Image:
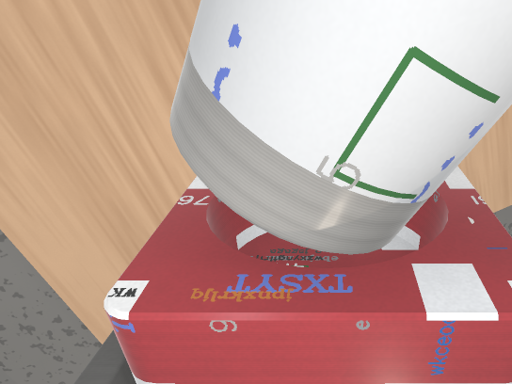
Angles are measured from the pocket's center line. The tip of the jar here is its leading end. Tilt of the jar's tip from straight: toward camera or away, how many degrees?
Away, 12°
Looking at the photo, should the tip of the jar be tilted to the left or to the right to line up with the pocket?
To the right.
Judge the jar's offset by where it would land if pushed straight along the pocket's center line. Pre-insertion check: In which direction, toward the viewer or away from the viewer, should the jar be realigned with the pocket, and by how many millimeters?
Away from the viewer, 9.4 mm
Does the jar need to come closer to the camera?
No.
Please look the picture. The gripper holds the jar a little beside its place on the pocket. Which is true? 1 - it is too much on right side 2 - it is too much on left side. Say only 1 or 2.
2
